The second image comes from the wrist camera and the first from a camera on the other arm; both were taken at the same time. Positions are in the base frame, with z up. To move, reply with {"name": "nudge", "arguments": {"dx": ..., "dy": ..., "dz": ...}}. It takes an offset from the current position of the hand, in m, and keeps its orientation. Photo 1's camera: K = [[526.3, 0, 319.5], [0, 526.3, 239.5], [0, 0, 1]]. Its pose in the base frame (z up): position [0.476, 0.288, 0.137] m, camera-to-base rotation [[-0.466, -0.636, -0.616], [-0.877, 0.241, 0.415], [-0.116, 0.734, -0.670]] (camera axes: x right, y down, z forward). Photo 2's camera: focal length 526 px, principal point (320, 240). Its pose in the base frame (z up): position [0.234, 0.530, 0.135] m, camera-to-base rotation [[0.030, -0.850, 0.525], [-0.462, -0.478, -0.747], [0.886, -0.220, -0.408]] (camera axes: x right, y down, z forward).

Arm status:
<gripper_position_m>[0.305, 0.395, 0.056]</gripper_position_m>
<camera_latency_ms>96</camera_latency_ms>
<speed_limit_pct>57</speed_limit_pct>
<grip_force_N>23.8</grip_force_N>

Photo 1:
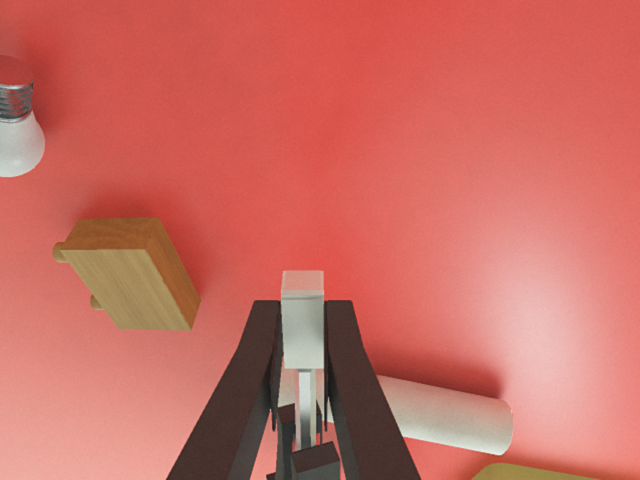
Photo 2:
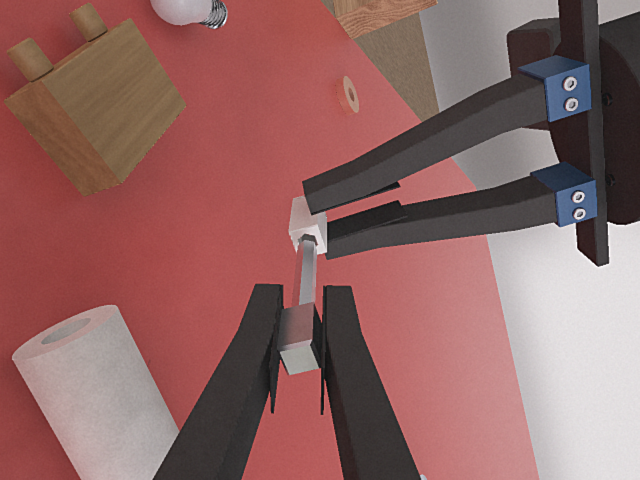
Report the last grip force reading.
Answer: 23.8 N
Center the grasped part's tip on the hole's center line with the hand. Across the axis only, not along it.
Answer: {"name": "nudge", "arguments": {"dx": 0.000, "dy": 0.000, "dz": 0.000}}
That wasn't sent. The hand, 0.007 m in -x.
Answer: {"name": "nudge", "arguments": {"dx": -0.007, "dy": 0.000, "dz": 0.000}}
